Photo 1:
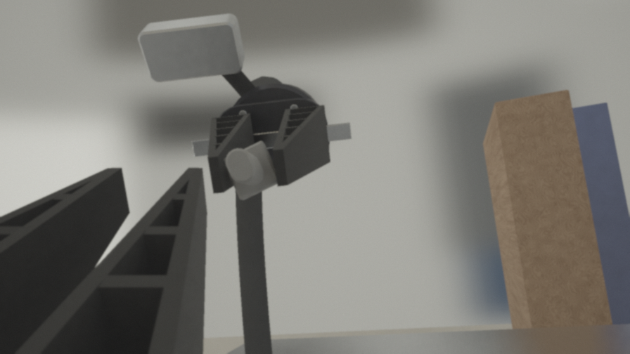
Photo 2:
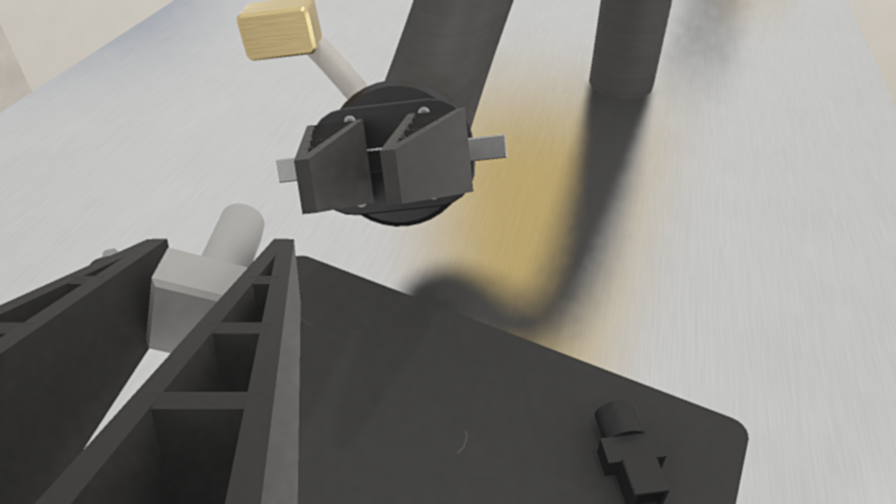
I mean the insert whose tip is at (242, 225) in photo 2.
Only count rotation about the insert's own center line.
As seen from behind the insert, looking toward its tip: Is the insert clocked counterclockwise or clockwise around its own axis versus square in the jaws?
clockwise
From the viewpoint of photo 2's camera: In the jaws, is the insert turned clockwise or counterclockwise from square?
clockwise
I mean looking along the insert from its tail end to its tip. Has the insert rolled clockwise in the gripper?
yes
